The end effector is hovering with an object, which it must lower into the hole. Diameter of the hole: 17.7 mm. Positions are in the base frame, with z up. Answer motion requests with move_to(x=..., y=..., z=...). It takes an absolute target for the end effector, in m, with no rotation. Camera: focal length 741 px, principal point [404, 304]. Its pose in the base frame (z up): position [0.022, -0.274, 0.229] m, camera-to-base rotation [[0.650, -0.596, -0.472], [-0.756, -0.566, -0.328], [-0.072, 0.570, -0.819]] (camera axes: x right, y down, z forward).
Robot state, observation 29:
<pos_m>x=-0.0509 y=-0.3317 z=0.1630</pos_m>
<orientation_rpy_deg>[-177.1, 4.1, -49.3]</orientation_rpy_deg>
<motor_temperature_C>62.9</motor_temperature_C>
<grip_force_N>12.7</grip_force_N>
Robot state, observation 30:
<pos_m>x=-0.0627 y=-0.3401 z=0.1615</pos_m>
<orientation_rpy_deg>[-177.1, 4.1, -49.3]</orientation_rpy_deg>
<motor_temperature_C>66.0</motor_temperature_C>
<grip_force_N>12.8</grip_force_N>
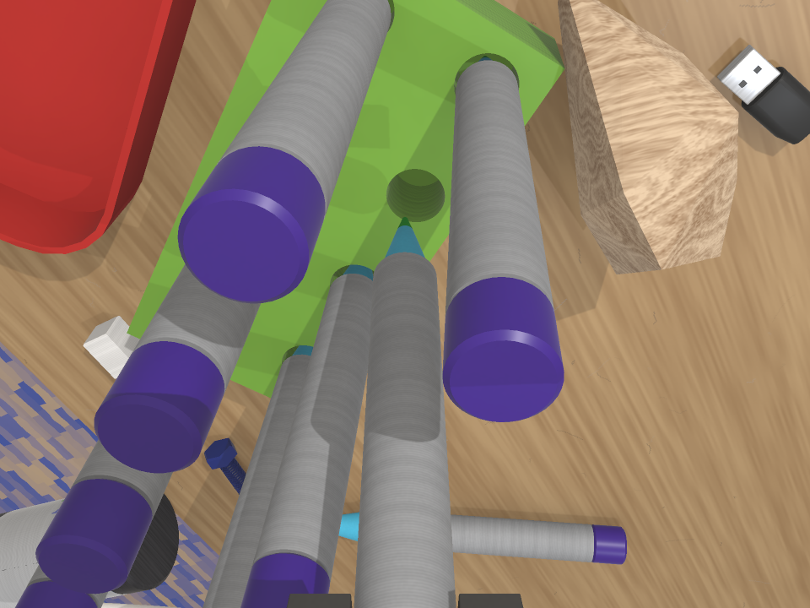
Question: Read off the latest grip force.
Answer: 12.8 N
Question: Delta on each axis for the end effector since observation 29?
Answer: x=-0.0118 y=-0.0084 z=-0.0015
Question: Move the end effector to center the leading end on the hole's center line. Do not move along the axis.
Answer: move_to(x=-0.0589, y=-0.3401, z=0.1615)
